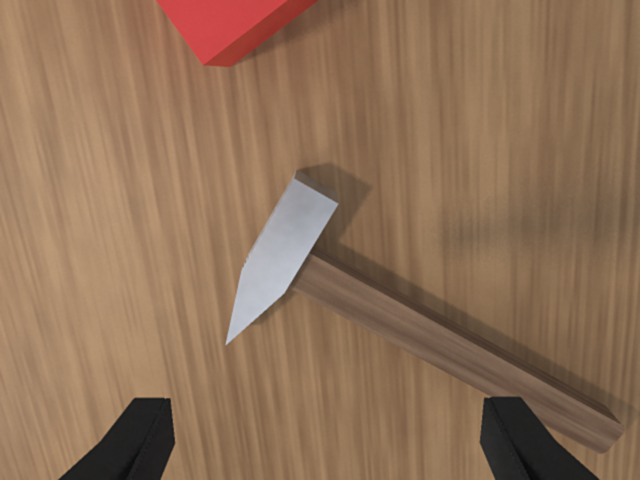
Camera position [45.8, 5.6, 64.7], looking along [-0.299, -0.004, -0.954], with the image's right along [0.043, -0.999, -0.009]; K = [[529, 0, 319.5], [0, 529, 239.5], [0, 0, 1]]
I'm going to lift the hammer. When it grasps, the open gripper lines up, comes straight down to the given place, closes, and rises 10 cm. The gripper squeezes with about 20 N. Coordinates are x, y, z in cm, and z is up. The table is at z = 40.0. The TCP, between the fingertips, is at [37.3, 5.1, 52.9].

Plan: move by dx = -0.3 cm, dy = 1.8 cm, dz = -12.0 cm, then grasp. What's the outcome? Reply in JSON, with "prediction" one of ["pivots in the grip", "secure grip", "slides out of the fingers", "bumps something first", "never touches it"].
{"prediction": "secure grip"}

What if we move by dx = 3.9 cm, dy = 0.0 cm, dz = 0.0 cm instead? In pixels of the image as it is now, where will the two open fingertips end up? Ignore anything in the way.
[166, 280] and [503, 278]
